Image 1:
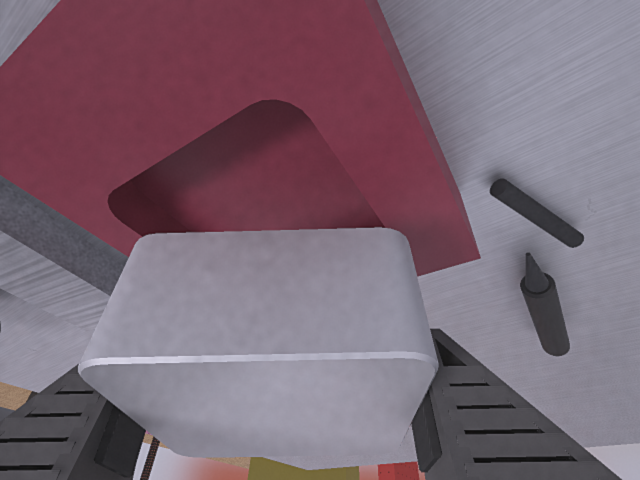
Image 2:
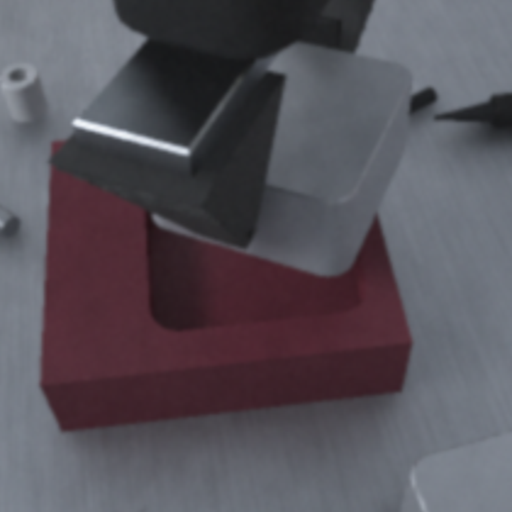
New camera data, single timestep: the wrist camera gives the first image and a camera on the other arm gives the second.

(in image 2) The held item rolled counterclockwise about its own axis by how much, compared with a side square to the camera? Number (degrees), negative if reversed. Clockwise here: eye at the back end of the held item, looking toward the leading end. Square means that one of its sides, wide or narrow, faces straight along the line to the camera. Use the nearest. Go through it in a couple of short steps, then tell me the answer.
Across its leading end, its midline runs from (193, 158) to (376, 207)
Square to the camera, that would run from (183, 184) to (381, 179)
So it's rolled about 23° clockwise
So: -23

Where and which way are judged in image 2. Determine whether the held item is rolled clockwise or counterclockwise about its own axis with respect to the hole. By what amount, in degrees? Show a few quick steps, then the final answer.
Across its leading end, its midline runs from (193, 158) to (376, 207)
Matched to the hole, that would run from (183, 193) to (379, 171)
So it's rolled about 30° clockwise
So: clockwise, 30 degrees

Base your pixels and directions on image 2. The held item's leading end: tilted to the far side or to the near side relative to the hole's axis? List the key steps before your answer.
If it were straight, the held item would be seen about 43° from end-on
It's seen about 46° from end-on
Its back end leans 46 - 43 = 3° to the far side, so its leading end points to the near side
So: near side

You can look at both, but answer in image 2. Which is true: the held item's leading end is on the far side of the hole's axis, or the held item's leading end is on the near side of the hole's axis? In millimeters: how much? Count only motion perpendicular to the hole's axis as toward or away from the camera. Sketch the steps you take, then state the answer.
Image 2: leading end at (281, 182), hole at (249, 235)
Image 1: leading end at (283, 307), hole at (260, 233)
Let g be the gap along the axis, d the offset away from image 2's camera, and s the offset to the right in image 2
s ≈ 8.6 mm
In image 2 it looks 12.8 mm out along the axis: 0.63 g + 0.78 d - 0.02 s = 12.8
In image 1 it looks 15.2 mm out along the axis: 0.75 g - 0.43 d + 0.5 s = 15.2
Solving: g = 16.5 mm, d = 3.3 mm
So: far side, 3.3 mm

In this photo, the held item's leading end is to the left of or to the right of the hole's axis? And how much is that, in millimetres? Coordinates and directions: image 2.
right, 8.6 mm

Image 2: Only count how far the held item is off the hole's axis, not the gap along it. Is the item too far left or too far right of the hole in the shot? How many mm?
Right, 8.6 mm
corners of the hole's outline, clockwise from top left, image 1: (93, 202), (285, 82), (408, 261), (248, 310)
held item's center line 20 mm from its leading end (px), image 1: (276, 399)
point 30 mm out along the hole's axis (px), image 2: (245, 154)
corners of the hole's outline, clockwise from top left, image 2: (142, 171), (334, 151), (372, 309), (150, 334)
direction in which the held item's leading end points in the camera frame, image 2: [0.05, 0.67, 0.74]
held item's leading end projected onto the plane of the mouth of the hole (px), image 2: (282, 224)
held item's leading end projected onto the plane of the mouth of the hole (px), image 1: (290, 251)
